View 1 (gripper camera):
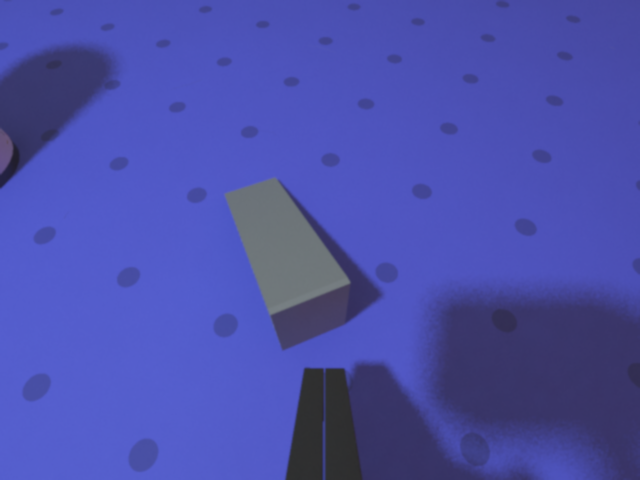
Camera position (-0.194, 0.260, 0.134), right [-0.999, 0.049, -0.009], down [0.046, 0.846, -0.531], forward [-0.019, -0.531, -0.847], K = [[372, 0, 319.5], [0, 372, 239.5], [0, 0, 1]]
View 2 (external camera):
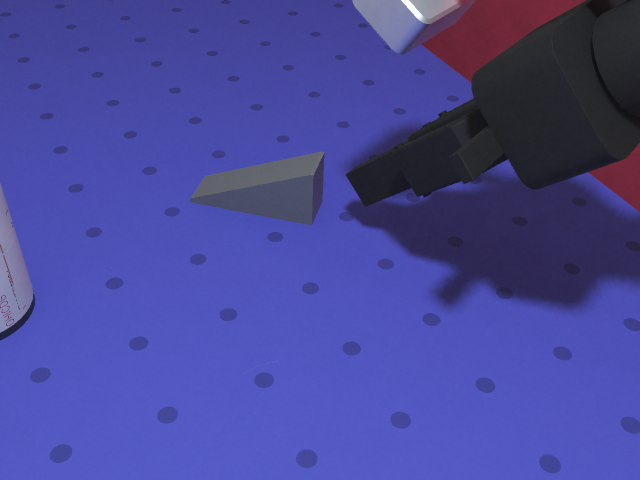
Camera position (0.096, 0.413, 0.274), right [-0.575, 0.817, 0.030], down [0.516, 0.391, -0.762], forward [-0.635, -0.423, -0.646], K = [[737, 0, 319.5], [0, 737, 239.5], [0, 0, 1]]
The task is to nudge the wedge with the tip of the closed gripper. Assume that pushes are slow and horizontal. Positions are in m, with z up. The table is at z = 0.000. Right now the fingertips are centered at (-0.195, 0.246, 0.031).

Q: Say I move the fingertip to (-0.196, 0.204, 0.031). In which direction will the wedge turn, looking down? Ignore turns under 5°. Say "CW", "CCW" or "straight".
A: CCW
